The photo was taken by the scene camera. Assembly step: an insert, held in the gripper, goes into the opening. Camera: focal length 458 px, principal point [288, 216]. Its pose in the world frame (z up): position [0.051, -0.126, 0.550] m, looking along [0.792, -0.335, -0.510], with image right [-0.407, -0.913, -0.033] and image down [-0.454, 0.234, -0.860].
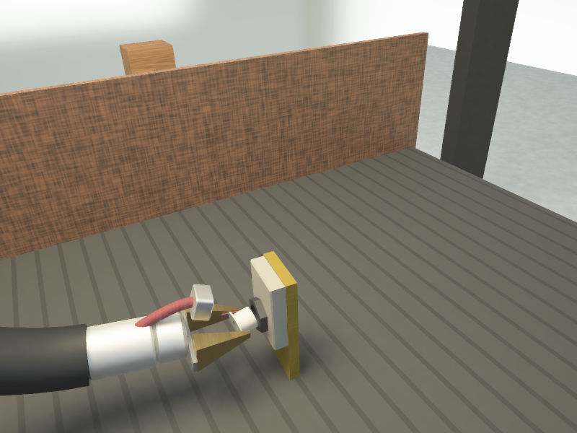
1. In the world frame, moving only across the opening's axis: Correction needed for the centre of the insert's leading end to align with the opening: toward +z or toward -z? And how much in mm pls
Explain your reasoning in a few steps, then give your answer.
Move toward the bottom of the picture ≈ 0.0 mm, along [-0.69, 0.00, -0.72]
Move further from the camera ≈ 0.1 mm, along [0.72, 0.00, -0.69]
z: 0.0 × -0.72 + 0.1 × -0.69 = -0.1 mm
So: -z, 0.1 mm
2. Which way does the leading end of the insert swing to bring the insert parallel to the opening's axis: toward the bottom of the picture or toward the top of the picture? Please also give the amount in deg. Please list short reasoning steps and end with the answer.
Leading end at [252, 316]
20 mm back along its center line: [239, 323]
If it were straight, that would be at [238, 321]
The difference has a component of 2.9 px toward the bottom of the picture
At about 0.73 px/mm, that's 2.9 / 0.73 = 4.0 mm
Its tail end leans asin(4.0 / 20) = 12° that way, so its leading end points toward the top of the picture
So: down, 12°
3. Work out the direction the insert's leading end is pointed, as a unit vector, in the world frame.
[0.13, -0.98, 0.16]
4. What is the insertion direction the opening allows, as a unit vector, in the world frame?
[0.00, -1.00, 0.00]
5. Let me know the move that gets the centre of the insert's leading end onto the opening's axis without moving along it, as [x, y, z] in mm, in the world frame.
[0.1, 0.0, -0.1]
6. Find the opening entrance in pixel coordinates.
[255, 315]
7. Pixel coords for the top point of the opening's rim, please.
[251, 304]
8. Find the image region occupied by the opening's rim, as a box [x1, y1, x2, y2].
[251, 304, 259, 326]
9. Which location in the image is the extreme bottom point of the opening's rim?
[258, 326]
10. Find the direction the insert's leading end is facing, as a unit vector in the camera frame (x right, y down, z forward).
[0.84, -0.42, 0.35]
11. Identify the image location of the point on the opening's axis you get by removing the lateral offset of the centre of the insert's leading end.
[252, 316]
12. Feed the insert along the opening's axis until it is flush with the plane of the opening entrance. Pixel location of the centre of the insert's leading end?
[255, 315]
